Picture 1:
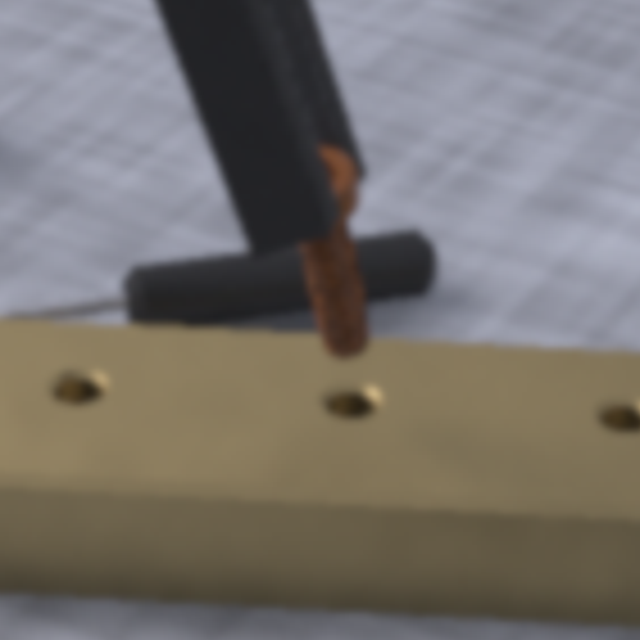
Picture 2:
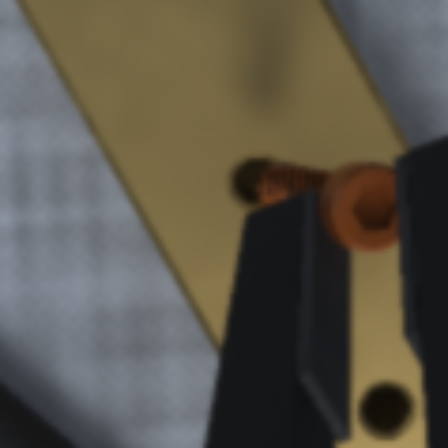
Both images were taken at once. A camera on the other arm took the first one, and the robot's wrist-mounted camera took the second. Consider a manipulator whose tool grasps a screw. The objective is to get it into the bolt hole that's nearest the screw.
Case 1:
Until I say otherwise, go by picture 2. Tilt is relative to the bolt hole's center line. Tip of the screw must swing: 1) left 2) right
2

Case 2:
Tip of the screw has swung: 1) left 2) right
1

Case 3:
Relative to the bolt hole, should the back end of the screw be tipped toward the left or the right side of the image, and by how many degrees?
Toward the left side, 19 degrees

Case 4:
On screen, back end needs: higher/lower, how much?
Lower, 2°

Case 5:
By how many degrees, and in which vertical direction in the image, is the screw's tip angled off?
2° down

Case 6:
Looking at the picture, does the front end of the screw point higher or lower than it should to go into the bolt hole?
lower

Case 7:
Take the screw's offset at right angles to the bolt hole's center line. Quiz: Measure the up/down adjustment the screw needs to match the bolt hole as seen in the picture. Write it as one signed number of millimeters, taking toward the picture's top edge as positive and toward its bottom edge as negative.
-1 mm

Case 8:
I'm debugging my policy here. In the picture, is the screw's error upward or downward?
Upward

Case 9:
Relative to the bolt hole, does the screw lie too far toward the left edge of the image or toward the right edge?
It lies too far toward the right edge.

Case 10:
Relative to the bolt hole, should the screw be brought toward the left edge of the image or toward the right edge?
It should be brought toward the left edge.

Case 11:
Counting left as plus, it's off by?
-3 mm
